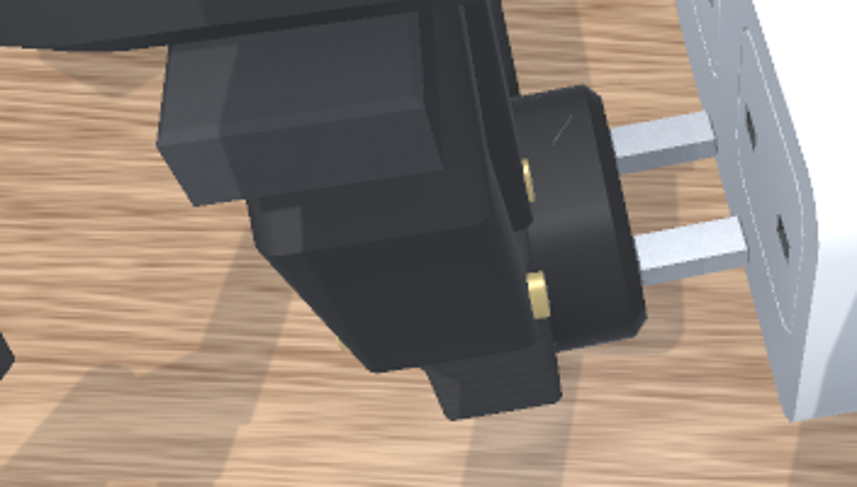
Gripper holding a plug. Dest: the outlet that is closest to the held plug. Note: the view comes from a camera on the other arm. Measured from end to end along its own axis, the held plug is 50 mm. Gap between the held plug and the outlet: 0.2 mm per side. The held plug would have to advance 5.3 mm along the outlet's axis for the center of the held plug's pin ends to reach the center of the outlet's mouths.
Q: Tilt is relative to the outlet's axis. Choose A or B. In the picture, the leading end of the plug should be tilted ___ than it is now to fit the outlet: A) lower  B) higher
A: A
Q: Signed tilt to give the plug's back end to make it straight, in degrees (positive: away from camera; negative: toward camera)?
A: -2°
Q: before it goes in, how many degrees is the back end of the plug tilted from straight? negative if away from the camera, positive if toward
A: -2°
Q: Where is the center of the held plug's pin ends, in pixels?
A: (729, 184)
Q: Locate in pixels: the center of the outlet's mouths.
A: (766, 181)
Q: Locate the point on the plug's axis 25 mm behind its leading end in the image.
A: (566, 216)
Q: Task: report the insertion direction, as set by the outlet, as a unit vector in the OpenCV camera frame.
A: [0.98, -0.16, 0.10]
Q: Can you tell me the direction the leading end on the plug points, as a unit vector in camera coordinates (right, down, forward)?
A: [0.98, -0.20, 0.07]
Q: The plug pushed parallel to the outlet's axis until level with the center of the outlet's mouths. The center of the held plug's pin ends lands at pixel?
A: (763, 179)
